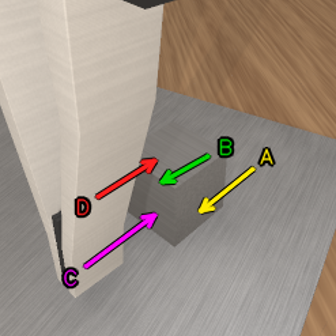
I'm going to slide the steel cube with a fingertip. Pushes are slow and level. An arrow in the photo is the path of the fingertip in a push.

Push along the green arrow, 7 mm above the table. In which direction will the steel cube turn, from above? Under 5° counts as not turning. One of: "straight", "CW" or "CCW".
CCW
